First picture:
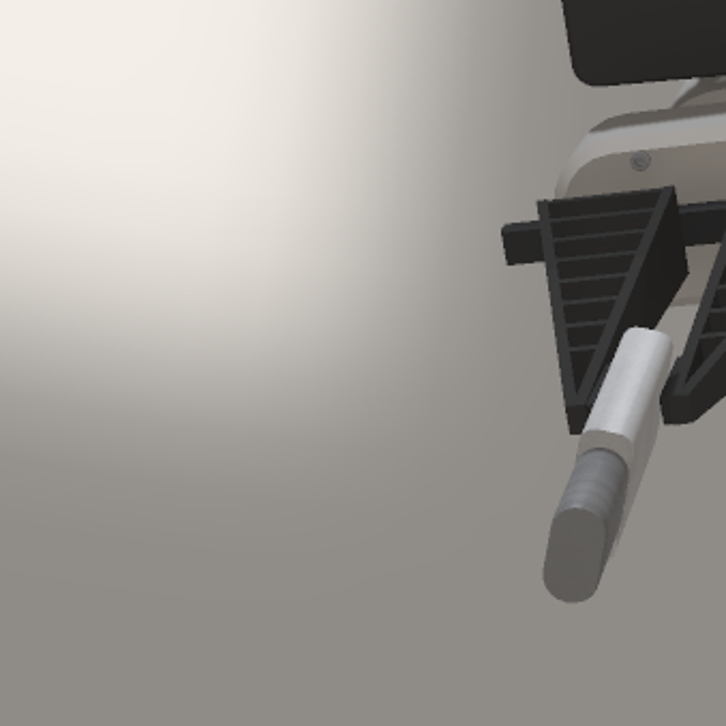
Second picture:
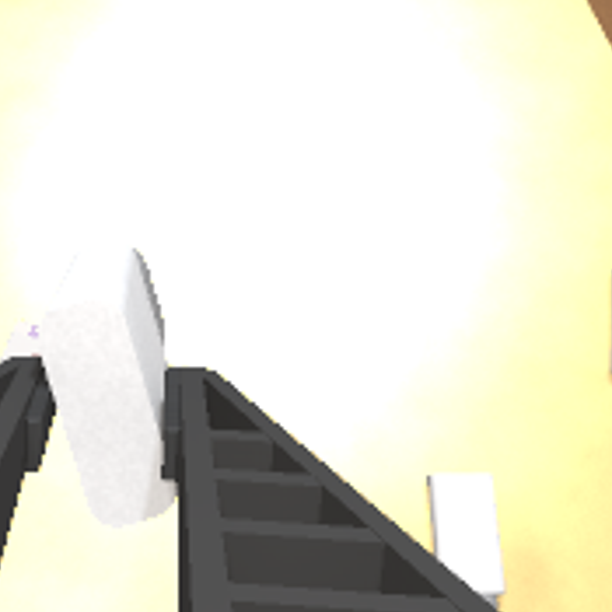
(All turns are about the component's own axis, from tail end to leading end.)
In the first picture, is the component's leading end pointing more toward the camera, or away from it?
toward
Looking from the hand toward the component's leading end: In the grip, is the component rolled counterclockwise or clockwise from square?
counterclockwise
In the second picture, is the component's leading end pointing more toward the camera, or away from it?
away
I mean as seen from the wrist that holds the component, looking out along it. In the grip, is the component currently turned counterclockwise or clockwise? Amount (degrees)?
counterclockwise, 20°
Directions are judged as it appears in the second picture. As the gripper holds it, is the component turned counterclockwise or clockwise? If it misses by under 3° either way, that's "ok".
counterclockwise
